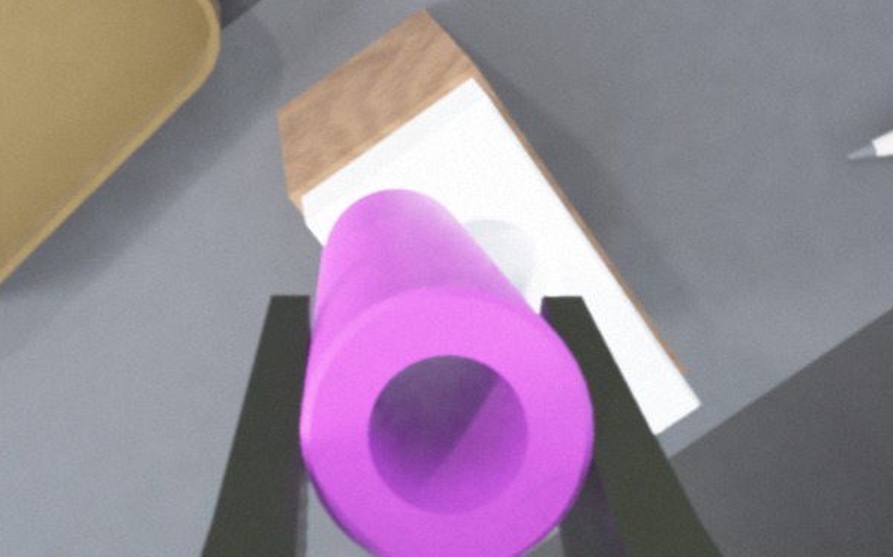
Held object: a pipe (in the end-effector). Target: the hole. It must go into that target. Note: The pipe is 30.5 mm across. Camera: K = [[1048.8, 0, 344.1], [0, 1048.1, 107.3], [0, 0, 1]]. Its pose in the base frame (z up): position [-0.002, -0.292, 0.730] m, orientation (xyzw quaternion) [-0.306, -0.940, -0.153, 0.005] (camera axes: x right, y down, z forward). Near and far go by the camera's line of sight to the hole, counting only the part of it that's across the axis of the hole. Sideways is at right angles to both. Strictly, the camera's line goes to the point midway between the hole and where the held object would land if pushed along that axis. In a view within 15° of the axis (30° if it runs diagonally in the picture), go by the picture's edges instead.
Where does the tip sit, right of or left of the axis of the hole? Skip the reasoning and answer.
left
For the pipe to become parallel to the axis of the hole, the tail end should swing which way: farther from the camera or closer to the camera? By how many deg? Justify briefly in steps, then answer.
If it were straight, the pipe would be seen about 26° from end-on
It's seen about 10° from end-on
Its tail end leans 26 - 10 = 16° closer to the camera, so its tip points farther from the camera
So: 16° farther
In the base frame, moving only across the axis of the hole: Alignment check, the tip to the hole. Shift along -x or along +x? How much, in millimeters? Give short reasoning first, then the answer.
Move right ≈ 15.9 mm, along [-0.98, 0.21, 0.00]
Move farther from the camera ≈ 32.7 mm, along [0.21, 0.98, 0.00]
x: 15.9 × -0.98 + 32.7 × 0.21 = -8.7 mm
So: 8.7 mm -x
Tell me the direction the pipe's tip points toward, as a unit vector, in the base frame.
[0.07, 0.27, -0.96]
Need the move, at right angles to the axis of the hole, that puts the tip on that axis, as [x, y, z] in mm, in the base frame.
[-8.8, 35.3, 0.0]
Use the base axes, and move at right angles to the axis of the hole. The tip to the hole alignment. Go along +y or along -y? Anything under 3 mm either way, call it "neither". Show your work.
Move right ≈ 15.9 mm, along [-0.98, 0.21, 0.00]
Move farther from the camera ≈ 32.7 mm, along [0.21, 0.98, 0.00]
y: 15.9 × 0.21 + 32.7 × 0.98 = 35.4 mm
So: +y
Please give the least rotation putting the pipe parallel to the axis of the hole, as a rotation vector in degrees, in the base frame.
[-16, 4, 0]
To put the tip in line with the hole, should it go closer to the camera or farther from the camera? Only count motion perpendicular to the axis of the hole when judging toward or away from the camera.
farther
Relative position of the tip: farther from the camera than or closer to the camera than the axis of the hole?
closer
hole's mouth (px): x=485, y=286
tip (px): x=396, y=261
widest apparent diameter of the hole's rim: 138 px
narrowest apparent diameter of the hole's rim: 122 px
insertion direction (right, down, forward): [-0.10, -0.28, 0.95]
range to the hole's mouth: 26.4 cm
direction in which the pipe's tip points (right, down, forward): [0.00, -0.02, 1.00]
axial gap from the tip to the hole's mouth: 34.4 mm
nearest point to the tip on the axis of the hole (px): x=521, y=357
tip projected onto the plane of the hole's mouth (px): x=374, y=200
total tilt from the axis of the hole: 16°
